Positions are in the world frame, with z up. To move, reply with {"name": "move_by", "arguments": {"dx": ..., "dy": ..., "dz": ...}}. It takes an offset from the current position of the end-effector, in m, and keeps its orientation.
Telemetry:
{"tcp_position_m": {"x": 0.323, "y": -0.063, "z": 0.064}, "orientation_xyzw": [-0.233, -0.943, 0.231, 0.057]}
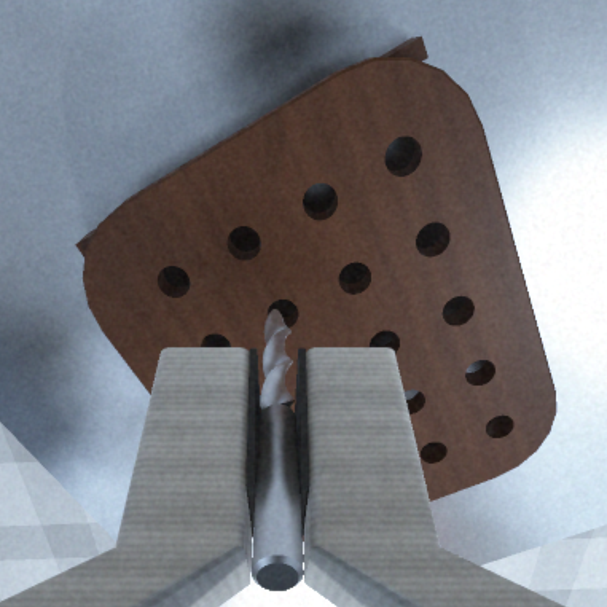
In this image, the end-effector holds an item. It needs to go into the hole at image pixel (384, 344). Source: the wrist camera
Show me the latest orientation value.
[-0.233, -0.943, 0.231, 0.057]
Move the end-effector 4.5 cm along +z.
{"name": "move_by", "arguments": {"dx": 0.000, "dy": 0.000, "dz": 0.045}}
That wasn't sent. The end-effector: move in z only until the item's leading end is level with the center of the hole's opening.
{"name": "move_by", "arguments": {"dx": 0.000, "dy": 0.000, "dz": -0.011}}
